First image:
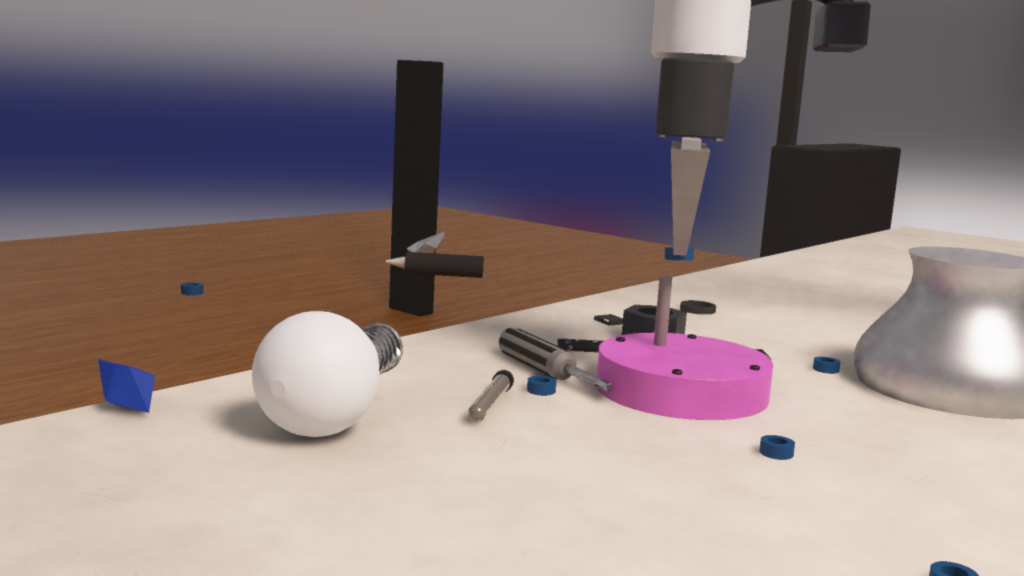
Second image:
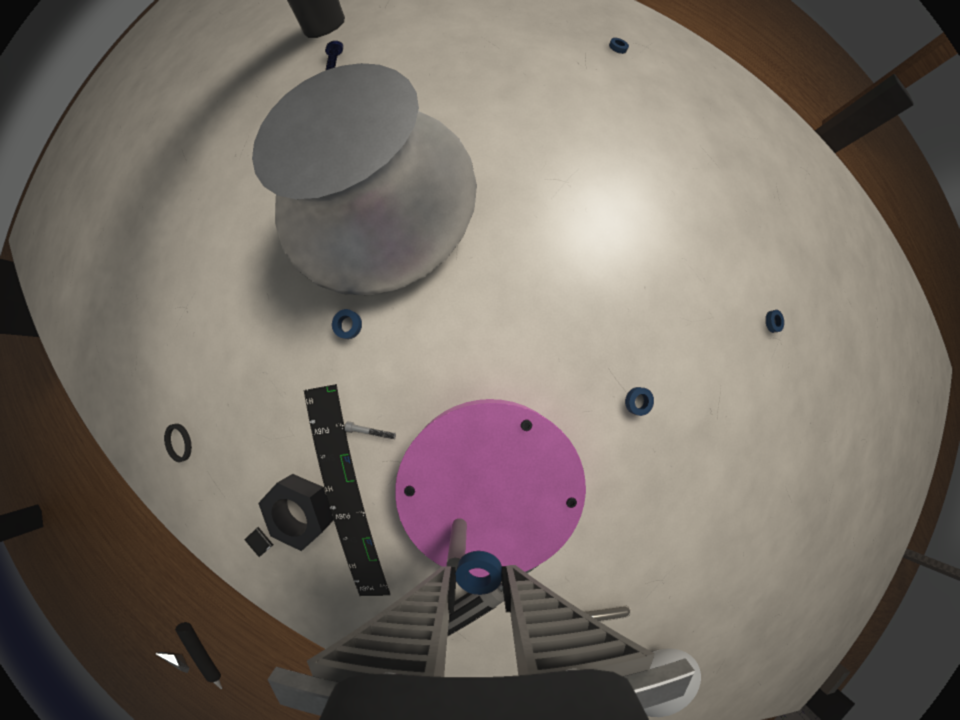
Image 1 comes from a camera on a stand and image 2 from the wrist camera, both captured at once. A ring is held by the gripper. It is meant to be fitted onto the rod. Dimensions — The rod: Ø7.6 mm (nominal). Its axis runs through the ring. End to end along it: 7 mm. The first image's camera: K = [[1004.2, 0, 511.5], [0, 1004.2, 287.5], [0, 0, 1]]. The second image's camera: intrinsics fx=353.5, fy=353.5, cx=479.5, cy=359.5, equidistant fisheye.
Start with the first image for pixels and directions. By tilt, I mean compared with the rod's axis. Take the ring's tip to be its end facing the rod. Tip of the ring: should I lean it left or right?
Left.

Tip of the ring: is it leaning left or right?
Right.

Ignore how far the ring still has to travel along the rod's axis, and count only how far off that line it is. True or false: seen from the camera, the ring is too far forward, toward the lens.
True

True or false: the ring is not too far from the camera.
True

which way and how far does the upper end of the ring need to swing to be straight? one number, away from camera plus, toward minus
-6°

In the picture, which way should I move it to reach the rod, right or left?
left

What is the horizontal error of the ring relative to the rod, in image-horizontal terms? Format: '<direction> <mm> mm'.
right 7 mm
